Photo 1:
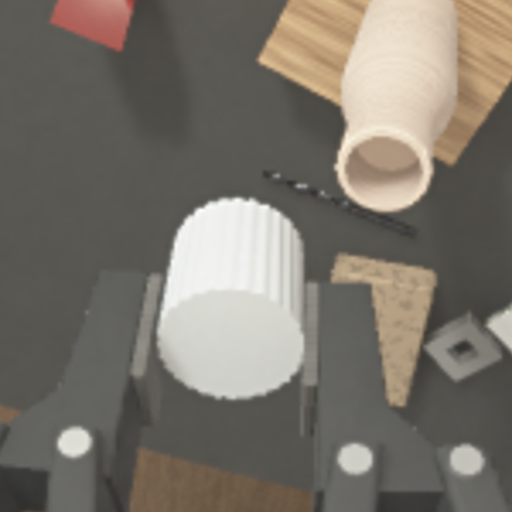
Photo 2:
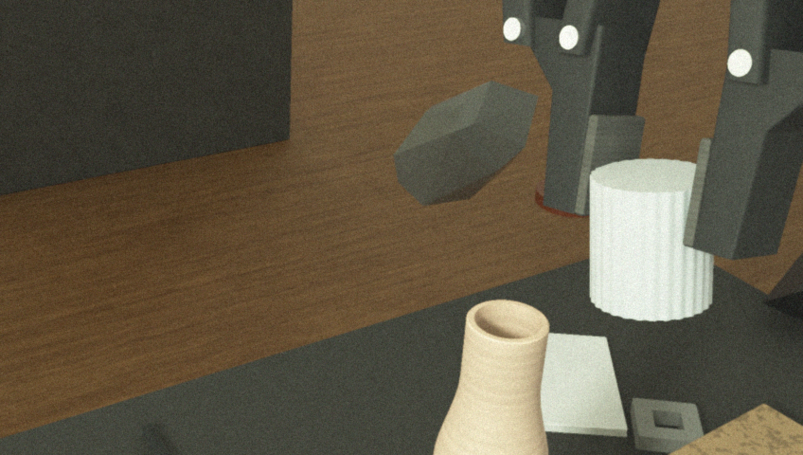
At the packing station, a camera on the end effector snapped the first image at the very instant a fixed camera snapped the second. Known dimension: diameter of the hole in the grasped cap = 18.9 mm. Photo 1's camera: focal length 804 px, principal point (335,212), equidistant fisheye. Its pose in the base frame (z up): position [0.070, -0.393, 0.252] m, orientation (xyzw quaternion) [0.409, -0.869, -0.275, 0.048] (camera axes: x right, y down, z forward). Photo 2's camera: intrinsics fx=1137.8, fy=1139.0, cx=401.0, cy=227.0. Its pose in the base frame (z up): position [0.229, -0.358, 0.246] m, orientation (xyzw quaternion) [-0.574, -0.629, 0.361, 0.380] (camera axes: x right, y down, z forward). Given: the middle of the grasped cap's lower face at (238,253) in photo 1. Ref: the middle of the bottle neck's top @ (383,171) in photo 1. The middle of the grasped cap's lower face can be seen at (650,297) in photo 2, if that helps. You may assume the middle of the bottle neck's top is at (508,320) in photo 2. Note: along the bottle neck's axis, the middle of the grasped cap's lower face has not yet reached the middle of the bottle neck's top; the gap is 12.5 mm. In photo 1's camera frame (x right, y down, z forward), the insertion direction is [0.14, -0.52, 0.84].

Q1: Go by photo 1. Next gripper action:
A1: Swing the grasped cap's rear end 11° to the left, pivoting on its leading end. Move the grasped cap 21 mm to the right and 19 mm nearer to the camera. Then slide it straight on.

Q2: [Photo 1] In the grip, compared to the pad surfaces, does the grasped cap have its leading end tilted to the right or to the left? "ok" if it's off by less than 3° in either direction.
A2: ok
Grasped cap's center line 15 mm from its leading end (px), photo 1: (234,305)
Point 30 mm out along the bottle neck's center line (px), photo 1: (365,264)
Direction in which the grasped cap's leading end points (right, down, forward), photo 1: [-0.04, -0.54, 0.84]
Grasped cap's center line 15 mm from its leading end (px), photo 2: (651,225)
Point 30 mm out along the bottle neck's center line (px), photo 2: (524,191)
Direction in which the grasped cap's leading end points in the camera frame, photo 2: [0.05, 0.95, 0.31]
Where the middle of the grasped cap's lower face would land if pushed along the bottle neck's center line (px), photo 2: (640,350)
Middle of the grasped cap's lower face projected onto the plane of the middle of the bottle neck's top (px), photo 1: (254,217)

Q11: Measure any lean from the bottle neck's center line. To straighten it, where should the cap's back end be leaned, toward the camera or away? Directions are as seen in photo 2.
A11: It should be leaned toward the camera.
